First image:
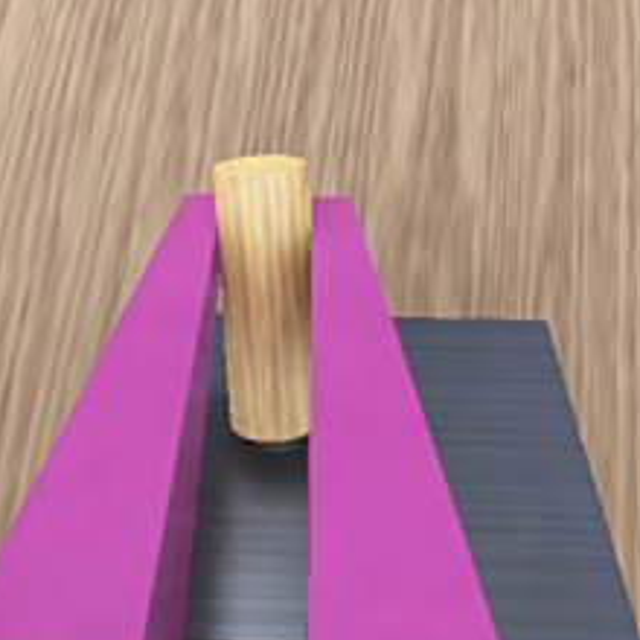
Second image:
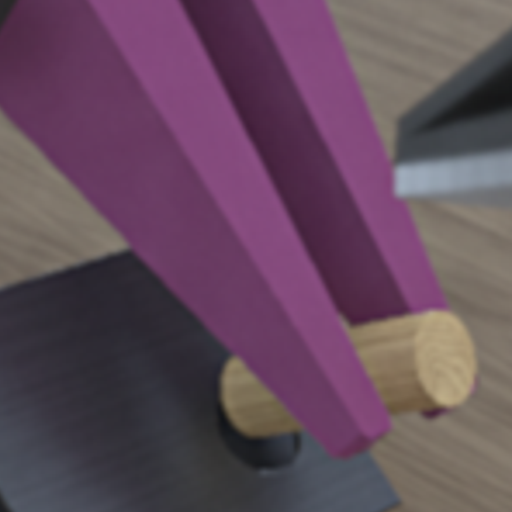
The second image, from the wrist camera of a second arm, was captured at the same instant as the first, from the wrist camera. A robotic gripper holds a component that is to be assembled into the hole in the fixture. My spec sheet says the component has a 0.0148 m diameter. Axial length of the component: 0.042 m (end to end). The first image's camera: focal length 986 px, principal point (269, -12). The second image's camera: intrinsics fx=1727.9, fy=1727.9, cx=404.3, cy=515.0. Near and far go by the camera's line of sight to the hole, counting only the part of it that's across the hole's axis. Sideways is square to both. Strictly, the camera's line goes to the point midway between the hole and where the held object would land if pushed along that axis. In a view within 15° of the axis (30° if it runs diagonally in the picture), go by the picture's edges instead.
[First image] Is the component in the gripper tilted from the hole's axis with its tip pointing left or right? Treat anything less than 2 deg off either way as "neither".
Right

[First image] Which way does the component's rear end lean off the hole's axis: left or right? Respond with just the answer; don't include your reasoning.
Left

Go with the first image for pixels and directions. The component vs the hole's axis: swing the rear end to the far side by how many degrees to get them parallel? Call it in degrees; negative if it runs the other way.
-24

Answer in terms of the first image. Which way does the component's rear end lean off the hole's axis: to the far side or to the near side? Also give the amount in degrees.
Far side, 24 deg

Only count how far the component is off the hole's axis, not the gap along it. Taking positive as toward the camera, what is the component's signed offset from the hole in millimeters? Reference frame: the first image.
+5 mm

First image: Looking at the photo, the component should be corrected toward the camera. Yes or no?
No
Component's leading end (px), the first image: (276, 419)
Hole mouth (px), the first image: (278, 410)
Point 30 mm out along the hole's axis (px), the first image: (277, 272)
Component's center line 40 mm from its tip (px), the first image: (259, 175)
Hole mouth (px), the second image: (258, 429)
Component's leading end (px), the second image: (254, 393)
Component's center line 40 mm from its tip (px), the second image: (437, 359)
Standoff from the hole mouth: 4 mm
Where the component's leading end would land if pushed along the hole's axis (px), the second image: (243, 404)
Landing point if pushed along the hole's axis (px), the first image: (276, 435)
